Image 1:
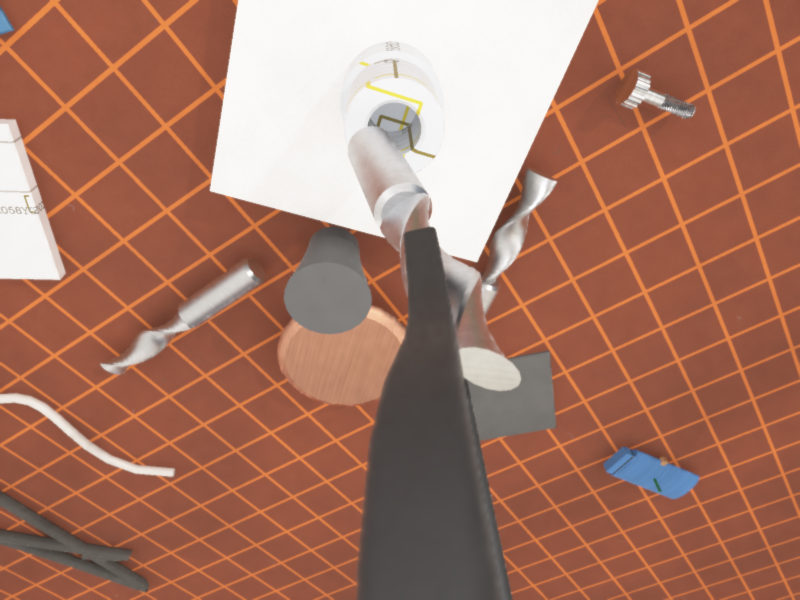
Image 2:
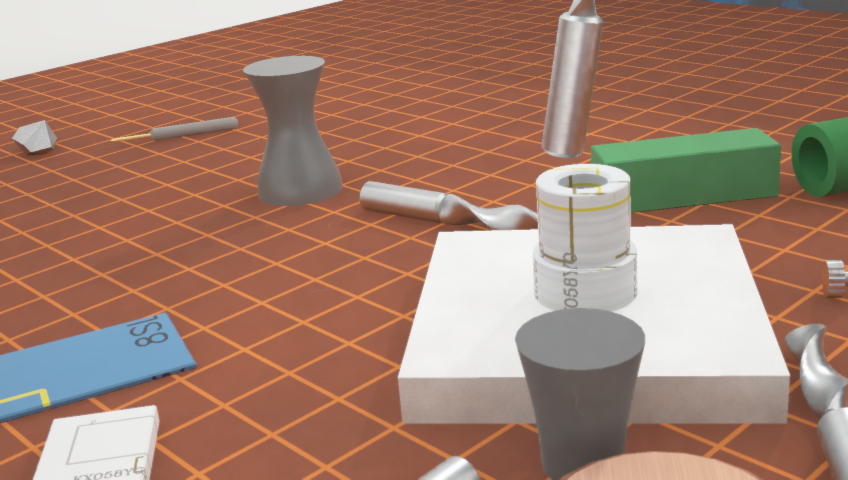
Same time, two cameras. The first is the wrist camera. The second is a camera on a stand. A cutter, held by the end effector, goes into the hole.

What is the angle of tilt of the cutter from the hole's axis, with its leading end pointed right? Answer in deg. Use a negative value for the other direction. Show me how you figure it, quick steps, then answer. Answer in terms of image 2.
Leading end at (561, 153)
30 mm back along its center line: (577, 48)
If it were straight, that would be at (558, 48)
The difference has a component of 18.7 px right
At about 3.68 px/mm, that's 18.7 / 3.68 = 5.1 mm
Its tail end leans asin(5.1 / 30) = 10° that way, so its leading end points left
Final answer: -10
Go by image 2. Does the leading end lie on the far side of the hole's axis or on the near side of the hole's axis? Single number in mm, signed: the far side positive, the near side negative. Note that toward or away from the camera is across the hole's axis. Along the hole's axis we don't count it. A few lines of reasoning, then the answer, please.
Image 2: leading end at (561, 153), hole at (582, 178)
Image 1: leading end at (370, 148), hole at (394, 131)
Let g be the gap along the axis, d the offset away from image 2's camera, and s the offset to the right in image 2
s ≈ -5.8 mm
In image 2 it looks 7.5 mm out along the axis: 0.94 g + 0.34 d = 7.5
In image 1 it looks 3.6 mm out along the axis: 0.32 g - 0.87 d + 0.36 s = 3.6
Solving: g = 9.1 mm, d = -3.2 mm
Final answer: -3.2
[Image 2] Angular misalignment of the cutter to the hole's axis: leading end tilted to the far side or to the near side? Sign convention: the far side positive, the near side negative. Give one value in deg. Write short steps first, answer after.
If it were straight, the cutter would be seen about 72° from end-on
It's seen about 76° from end-on
Its tail end leans 76 - 72 = 4° to the far side, so its leading end points to the near side
Final answer: -4
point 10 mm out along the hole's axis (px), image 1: (395, 144)
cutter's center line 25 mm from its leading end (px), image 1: (390, 186)
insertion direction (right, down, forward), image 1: [-0.03, -0.57, 0.82]
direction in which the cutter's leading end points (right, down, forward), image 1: [-0.21, -0.54, 0.81]
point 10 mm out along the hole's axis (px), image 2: (582, 145)
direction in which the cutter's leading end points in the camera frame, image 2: [-0.10, 0.94, 0.34]
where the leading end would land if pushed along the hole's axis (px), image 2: (562, 183)
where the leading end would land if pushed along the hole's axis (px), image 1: (370, 136)
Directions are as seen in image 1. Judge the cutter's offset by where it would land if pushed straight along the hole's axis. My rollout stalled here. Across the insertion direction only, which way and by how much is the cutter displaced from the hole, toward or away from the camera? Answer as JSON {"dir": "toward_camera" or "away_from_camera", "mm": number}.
{"dir": "away_from_camera", "mm": 1.1}
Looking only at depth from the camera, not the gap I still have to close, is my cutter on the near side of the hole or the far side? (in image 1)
It's on the far side.
